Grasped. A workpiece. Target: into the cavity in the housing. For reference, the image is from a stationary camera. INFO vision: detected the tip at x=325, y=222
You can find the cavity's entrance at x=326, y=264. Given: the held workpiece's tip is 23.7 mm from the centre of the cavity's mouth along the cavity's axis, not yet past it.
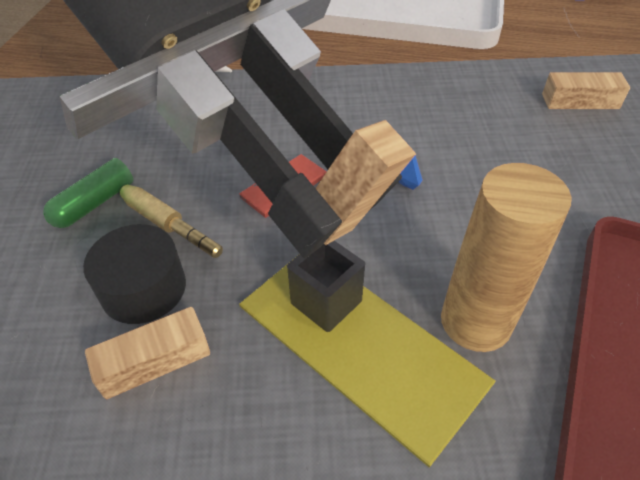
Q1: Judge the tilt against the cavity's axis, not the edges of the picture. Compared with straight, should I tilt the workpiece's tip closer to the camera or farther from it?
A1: Closer to the camera.
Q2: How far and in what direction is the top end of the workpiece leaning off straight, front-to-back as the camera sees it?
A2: 2.4° toward the camera
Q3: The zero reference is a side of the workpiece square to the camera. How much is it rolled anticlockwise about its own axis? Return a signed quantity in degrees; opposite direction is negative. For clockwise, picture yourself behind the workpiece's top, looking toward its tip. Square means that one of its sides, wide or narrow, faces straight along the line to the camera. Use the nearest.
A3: -18.4
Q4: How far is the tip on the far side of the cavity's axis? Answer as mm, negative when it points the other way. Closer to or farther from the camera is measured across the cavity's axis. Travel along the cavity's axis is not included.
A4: 0
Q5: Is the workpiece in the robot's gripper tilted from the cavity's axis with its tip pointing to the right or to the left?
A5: Left
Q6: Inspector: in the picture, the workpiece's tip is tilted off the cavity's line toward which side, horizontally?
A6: Left
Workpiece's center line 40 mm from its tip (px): x=384, y=144
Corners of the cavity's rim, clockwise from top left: x=297, y=265, x=325, y=242, x=354, y=263, x=327, y=287
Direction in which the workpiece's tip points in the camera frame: [-0.43, 0.55, 0.71]
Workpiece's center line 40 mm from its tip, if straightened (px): x=324, y=130
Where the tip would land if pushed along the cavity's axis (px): x=325, y=264
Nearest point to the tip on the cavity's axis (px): x=326, y=222
